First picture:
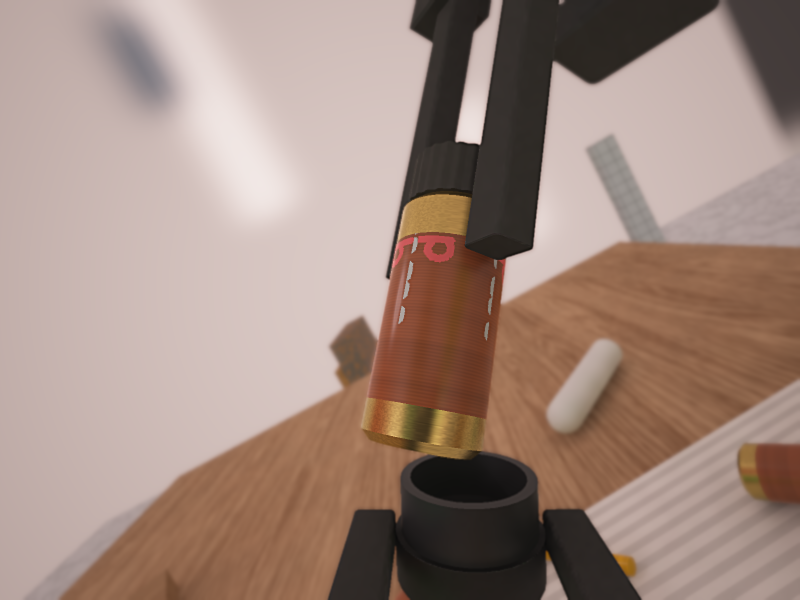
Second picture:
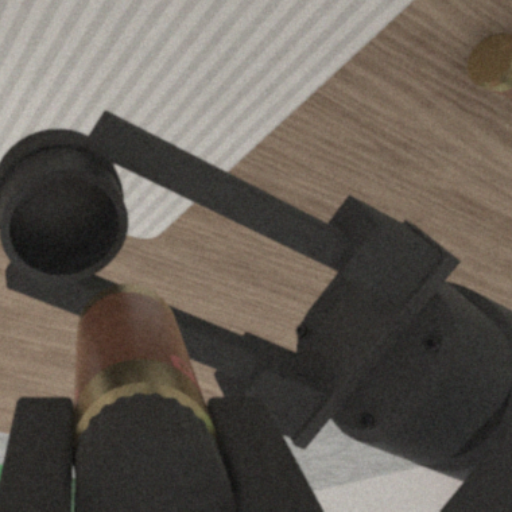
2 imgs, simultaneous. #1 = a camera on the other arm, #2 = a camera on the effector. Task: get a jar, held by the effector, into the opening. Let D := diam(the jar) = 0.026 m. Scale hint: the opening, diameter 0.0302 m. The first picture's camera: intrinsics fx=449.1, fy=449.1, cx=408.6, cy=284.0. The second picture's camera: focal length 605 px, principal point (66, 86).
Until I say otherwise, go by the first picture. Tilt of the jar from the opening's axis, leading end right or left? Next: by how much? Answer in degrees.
Left, 10°
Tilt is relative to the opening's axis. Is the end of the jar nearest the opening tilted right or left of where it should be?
left
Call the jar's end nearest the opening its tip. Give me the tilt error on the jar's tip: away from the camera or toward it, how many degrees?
Toward the camera, 17°
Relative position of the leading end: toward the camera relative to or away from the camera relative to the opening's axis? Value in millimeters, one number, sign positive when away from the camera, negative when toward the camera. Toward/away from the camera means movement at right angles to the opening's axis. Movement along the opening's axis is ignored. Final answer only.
-24
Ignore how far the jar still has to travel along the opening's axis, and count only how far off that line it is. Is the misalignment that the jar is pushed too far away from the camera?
No
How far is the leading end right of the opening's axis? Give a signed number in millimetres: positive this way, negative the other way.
-11
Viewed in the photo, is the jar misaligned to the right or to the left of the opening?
Left
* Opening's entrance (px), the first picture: (467, 475)
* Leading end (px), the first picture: (419, 448)
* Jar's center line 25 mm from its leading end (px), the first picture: (438, 332)
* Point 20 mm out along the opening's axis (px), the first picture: (465, 398)
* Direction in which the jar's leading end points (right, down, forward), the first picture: [-0.17, 0.95, -0.27]
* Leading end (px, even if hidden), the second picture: (126, 330)
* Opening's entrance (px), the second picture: (64, 228)
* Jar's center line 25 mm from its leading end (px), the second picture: (133, 377)
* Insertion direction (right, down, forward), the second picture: [-0.12, -0.32, 0.94]
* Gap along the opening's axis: 16 mm
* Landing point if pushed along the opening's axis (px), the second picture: (114, 291)
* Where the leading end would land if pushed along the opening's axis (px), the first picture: (421, 523)
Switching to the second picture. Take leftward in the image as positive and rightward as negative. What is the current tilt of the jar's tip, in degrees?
-4°
